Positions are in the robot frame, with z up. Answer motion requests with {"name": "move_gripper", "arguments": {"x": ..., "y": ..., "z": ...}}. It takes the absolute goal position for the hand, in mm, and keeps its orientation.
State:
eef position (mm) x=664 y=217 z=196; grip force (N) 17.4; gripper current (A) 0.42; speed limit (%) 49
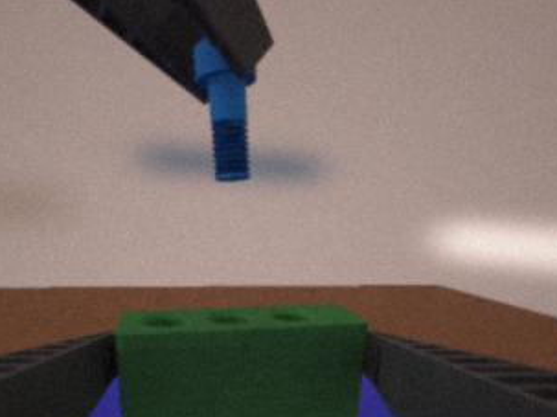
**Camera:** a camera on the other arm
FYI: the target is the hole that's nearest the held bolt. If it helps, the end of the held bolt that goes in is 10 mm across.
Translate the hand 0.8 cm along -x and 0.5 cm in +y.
{"name": "move_gripper", "arguments": {"x": 656, "y": 222, "z": 196}}
